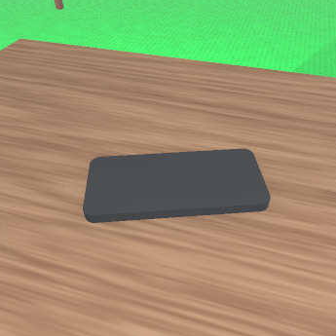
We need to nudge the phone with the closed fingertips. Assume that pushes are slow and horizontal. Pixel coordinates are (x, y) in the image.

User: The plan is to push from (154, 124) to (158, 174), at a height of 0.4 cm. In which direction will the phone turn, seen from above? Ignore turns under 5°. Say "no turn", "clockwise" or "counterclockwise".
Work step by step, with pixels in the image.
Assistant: In the image, it goes mostly down.
The center of mass is at (175, 182).
The push's line passes left of the center of mass.
Pushing down, left of the center of mass, turns it counterclockwise.
Answer: counterclockwise
